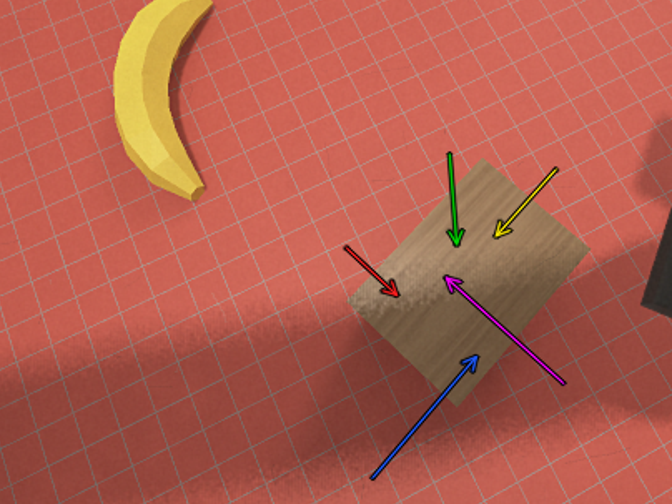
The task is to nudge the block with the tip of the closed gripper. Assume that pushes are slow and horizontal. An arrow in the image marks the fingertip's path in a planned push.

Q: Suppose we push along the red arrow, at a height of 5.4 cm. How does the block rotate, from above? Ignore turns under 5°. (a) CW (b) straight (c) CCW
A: c
